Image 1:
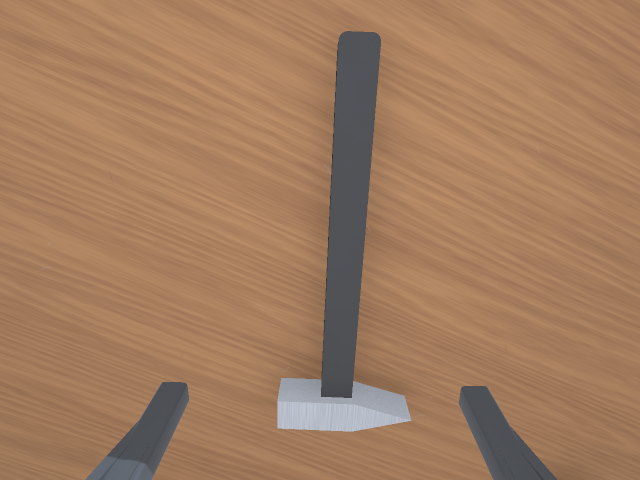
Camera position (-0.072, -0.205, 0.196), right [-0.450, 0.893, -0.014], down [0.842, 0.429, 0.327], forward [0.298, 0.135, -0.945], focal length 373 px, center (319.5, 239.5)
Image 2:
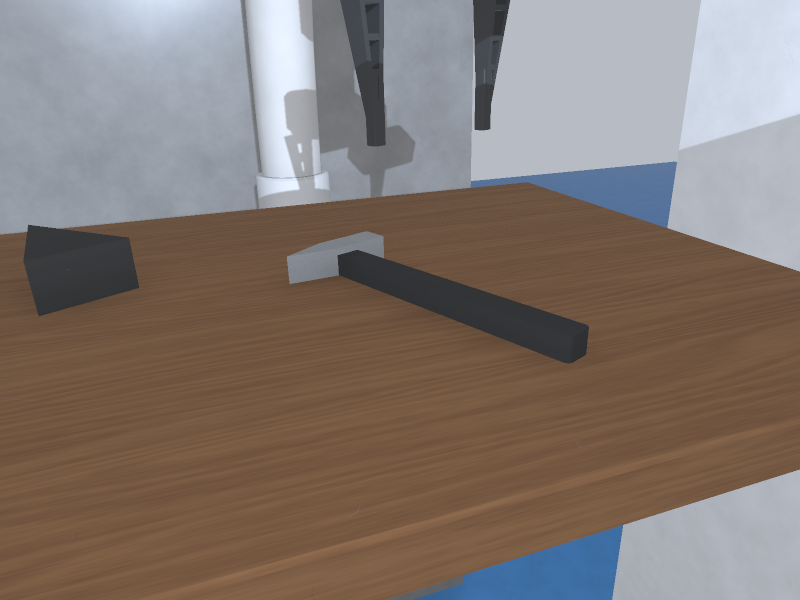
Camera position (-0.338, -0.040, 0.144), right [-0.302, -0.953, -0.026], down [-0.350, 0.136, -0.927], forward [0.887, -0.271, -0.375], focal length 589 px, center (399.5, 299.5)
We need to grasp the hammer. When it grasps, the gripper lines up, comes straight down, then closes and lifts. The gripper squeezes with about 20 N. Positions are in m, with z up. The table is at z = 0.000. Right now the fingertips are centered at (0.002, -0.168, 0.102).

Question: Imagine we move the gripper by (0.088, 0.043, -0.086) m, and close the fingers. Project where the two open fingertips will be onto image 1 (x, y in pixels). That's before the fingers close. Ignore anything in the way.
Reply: (253, 422) and (390, 423)

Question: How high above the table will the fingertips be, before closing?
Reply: 0.016 m

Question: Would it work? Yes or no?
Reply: No

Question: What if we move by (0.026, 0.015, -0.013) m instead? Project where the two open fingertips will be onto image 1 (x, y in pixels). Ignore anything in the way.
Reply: (215, 432) and (441, 435)

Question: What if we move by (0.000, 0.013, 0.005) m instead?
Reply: (223, 420) and (501, 424)
